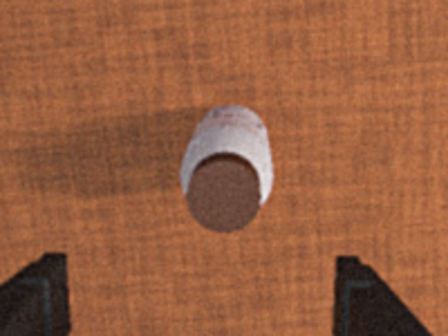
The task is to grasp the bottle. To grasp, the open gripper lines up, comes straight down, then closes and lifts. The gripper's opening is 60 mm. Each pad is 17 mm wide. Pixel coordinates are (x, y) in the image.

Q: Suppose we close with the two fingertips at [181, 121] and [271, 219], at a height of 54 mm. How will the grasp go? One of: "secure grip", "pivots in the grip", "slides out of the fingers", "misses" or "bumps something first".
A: secure grip
